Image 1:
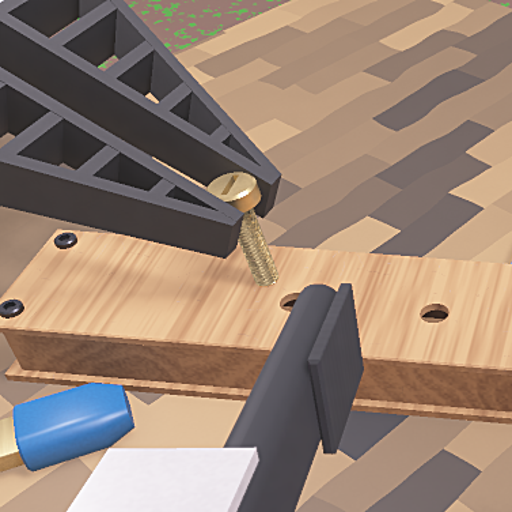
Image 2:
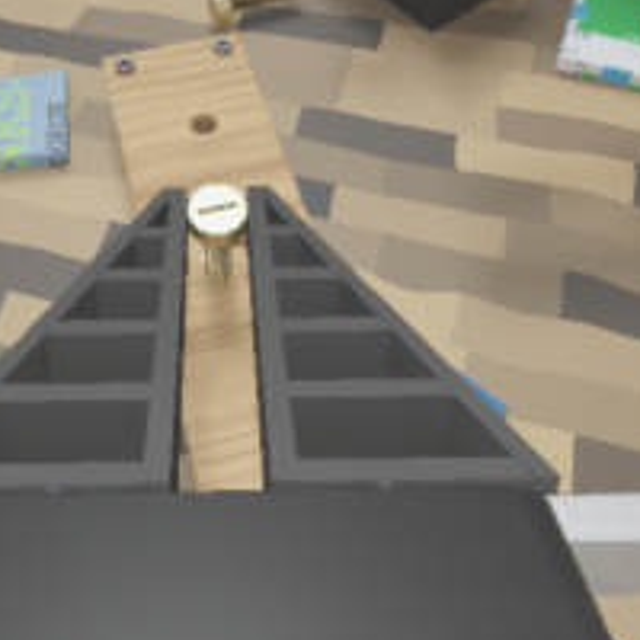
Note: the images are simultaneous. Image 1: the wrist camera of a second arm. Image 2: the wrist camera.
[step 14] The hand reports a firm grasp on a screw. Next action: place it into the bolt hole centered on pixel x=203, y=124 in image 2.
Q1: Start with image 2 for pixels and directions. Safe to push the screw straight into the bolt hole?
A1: Not yet. Swing the screw's tail end 6° further from the camera, pivoting on its tip. Shift the screw 0.0437 m further from the camera. Then guide it straight in.
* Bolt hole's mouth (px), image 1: (434, 313)
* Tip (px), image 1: (267, 279)
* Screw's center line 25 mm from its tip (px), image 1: (234, 196)
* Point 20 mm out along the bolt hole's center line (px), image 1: (427, 246)
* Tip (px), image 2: (218, 274)
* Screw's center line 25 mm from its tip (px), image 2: (217, 216)
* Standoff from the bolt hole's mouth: 0.0004 m
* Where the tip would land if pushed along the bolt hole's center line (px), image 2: (218, 275)
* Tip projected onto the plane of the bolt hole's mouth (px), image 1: (267, 281)
